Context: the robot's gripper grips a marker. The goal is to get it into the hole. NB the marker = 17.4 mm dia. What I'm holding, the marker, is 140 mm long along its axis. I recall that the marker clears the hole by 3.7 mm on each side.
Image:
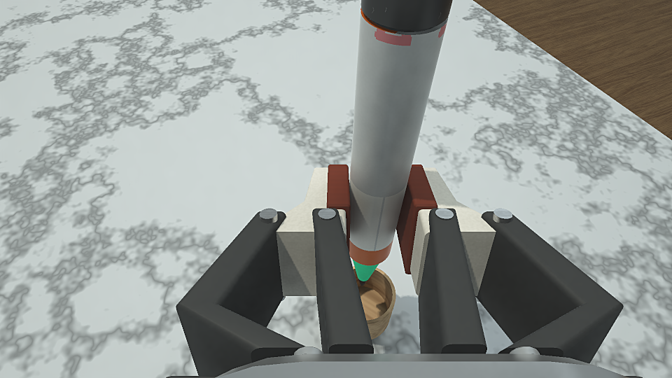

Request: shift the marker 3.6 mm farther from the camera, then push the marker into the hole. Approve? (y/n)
No. That move goes the wrong way. Shift the marker 3.6 mm closer to the camera. Then slide it straight in.
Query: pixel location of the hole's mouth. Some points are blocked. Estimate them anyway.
(364, 292)
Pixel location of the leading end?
(362, 284)
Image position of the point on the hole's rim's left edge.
(337, 287)
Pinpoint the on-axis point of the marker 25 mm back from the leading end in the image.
(366, 257)
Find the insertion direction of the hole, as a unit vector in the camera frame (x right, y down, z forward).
[0.00, 0.62, 0.79]
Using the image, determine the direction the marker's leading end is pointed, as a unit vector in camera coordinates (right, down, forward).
[-0.01, 0.62, 0.78]
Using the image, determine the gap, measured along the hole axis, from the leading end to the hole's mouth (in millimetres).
0.2
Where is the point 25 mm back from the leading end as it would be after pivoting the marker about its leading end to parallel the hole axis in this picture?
(365, 258)
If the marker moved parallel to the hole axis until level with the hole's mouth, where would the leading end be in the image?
(362, 284)
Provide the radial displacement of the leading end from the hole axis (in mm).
4.0
